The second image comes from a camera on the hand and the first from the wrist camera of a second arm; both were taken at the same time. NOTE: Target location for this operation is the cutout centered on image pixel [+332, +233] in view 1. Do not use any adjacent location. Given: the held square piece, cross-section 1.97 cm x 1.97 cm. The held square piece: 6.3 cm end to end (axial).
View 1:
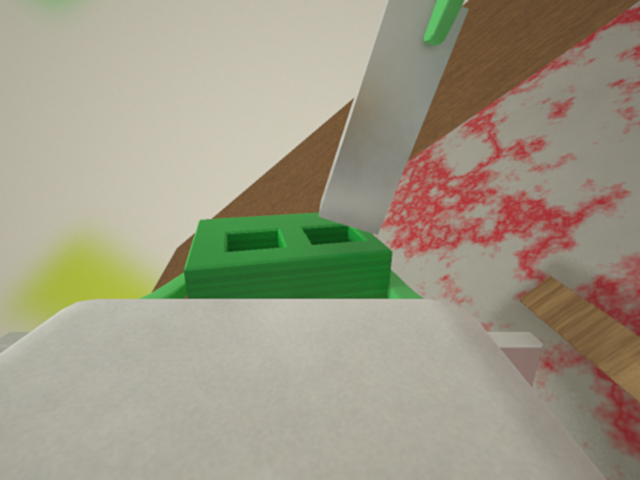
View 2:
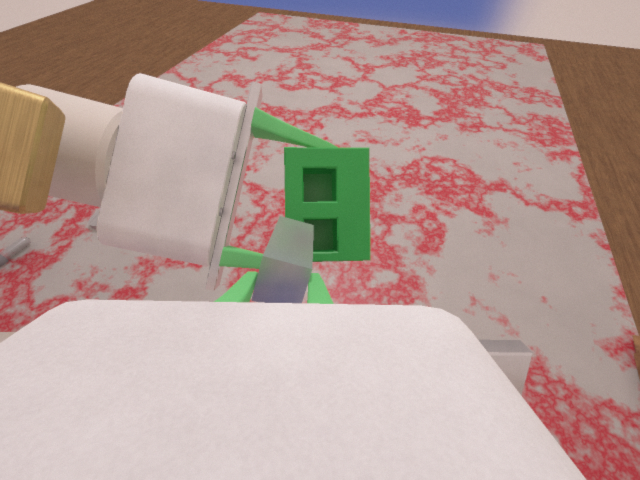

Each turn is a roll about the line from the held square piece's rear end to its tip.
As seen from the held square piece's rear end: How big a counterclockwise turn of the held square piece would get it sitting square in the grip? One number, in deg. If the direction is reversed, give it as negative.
14.8
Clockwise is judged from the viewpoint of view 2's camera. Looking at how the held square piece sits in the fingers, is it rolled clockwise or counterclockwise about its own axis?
Clockwise
